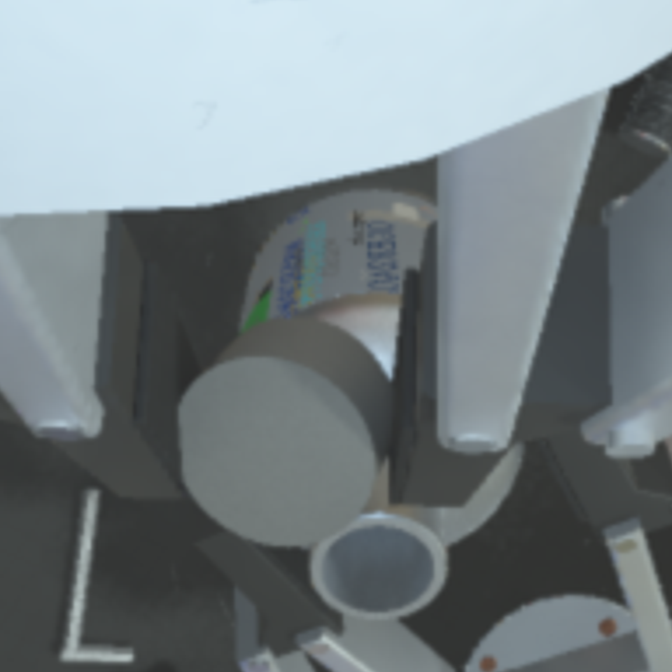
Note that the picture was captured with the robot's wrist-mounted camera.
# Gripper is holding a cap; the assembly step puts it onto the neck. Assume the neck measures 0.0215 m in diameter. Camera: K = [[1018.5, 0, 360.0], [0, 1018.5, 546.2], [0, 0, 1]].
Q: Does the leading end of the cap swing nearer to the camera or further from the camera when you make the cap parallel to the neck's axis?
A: Nearer
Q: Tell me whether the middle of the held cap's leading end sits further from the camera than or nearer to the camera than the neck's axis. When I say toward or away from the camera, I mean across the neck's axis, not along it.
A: Nearer
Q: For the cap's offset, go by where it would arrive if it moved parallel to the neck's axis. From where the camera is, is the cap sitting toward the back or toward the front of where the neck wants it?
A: front
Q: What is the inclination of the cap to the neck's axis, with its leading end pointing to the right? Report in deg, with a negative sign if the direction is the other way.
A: 13
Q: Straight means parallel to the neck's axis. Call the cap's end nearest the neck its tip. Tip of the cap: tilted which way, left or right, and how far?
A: 13° to the right
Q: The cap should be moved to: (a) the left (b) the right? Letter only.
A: b
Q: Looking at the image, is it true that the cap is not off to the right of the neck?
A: Yes
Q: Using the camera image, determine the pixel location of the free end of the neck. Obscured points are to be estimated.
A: (377, 570)
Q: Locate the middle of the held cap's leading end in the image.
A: (304, 408)
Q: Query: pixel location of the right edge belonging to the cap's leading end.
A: (398, 418)
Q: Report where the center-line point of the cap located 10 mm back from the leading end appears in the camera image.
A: (283, 440)
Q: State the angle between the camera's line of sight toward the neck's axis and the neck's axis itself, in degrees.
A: 40 degrees
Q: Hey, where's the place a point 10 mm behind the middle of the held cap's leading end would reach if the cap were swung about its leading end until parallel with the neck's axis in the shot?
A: (301, 449)
